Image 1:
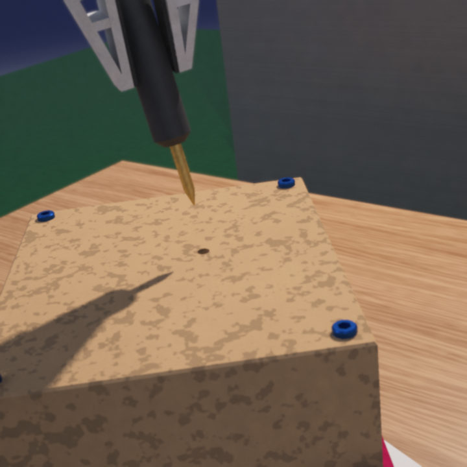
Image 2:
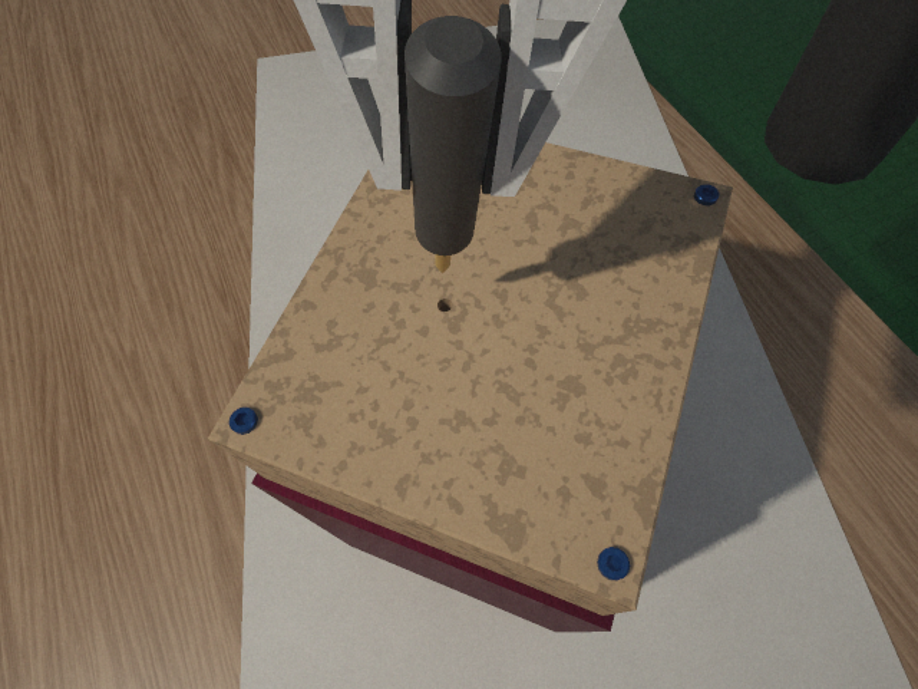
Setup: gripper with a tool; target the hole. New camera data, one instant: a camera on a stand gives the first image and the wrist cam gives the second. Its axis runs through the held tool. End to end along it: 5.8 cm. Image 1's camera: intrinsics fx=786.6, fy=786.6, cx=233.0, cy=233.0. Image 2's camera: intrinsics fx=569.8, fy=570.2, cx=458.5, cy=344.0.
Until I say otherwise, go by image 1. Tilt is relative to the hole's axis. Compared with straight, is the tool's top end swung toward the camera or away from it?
The top end is swung away from the camera.
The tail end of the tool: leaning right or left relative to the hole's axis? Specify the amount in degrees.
9 degrees left
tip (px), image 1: (194, 204)
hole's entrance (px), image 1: (203, 251)
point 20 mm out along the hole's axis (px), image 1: (192, 179)
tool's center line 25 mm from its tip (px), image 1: (164, 109)
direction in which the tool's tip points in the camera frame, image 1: [0.28, 0.92, 0.27]
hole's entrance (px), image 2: (444, 305)
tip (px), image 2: (442, 272)
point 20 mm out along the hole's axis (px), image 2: (437, 249)
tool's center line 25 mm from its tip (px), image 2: (445, 208)
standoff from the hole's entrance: 13.1 mm
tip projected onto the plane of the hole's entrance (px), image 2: (446, 306)
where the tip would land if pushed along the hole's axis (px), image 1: (201, 251)
